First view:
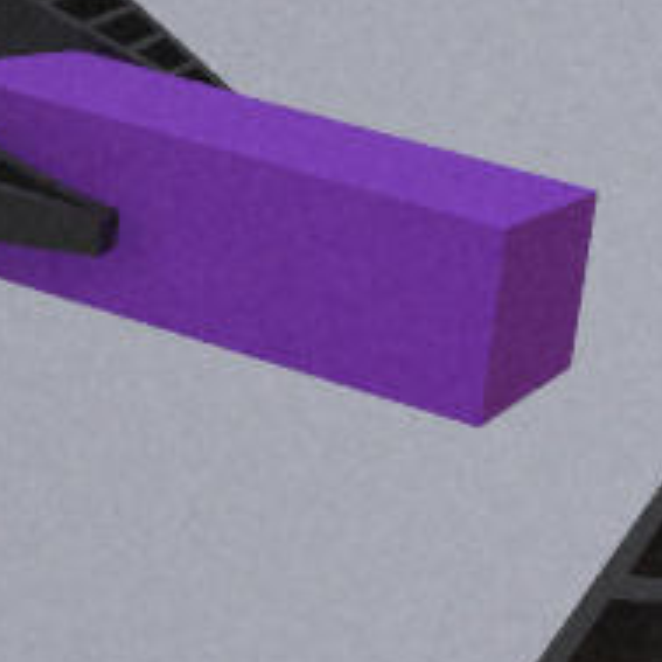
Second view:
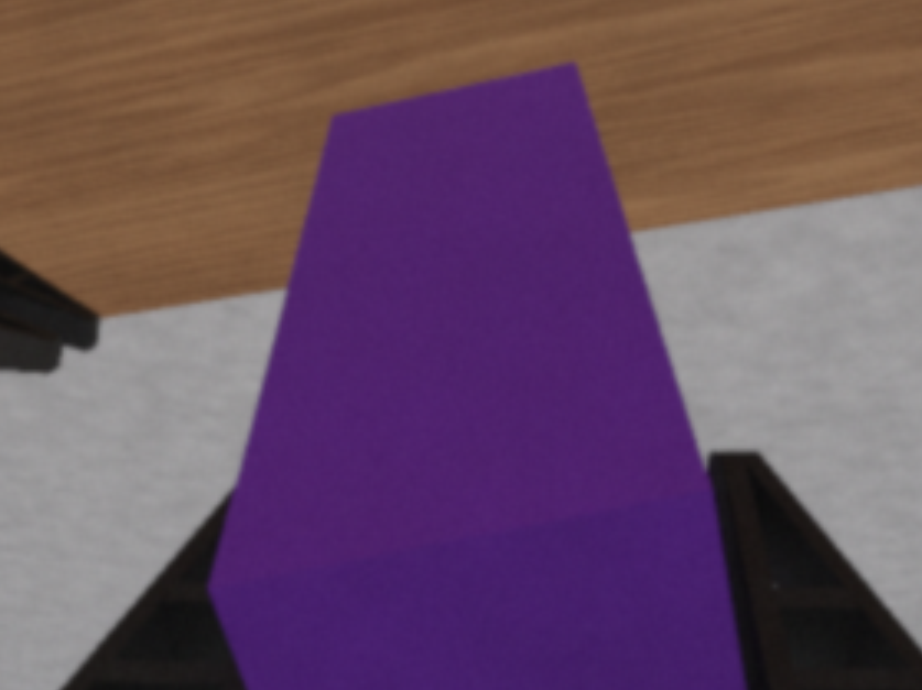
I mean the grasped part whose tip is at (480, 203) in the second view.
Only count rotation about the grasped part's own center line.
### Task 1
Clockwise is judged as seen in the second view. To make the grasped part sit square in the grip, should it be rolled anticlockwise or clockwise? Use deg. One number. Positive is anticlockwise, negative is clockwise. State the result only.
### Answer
-12
